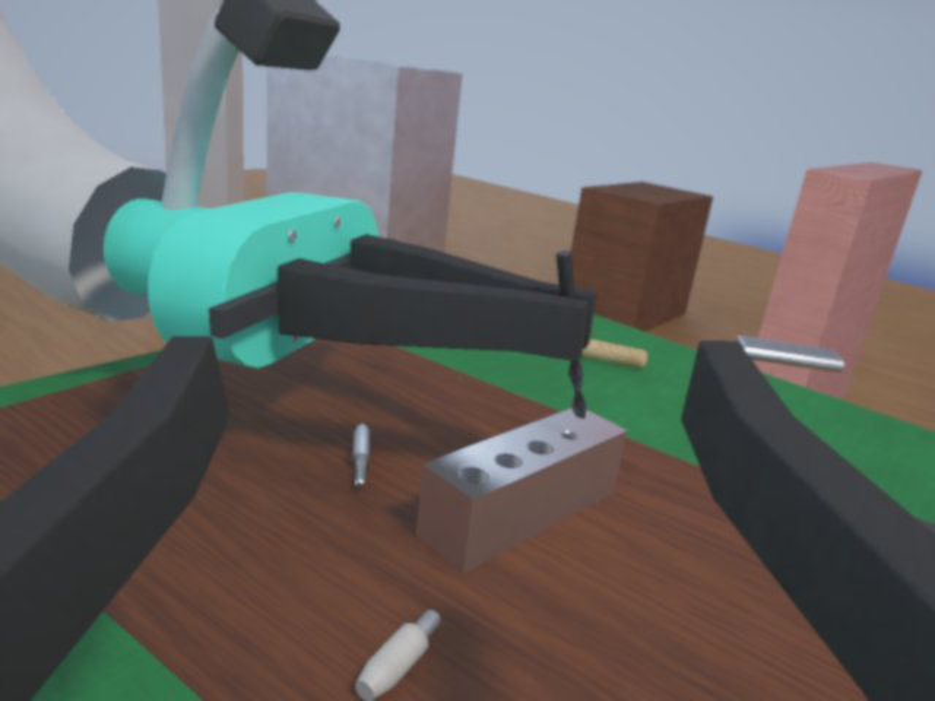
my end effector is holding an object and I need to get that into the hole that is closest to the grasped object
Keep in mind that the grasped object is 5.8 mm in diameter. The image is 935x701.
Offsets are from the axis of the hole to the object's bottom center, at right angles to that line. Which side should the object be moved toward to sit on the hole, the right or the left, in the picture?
left

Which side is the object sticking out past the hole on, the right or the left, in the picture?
right

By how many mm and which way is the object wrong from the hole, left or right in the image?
3 mm right

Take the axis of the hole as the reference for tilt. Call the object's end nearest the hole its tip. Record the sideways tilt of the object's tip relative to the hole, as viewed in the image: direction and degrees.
Right, 14.5°

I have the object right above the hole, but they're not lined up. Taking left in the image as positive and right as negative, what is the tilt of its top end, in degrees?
14.5°

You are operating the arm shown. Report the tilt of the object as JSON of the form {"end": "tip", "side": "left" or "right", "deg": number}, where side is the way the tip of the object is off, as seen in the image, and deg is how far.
{"end": "tip", "side": "right", "deg": 14.5}
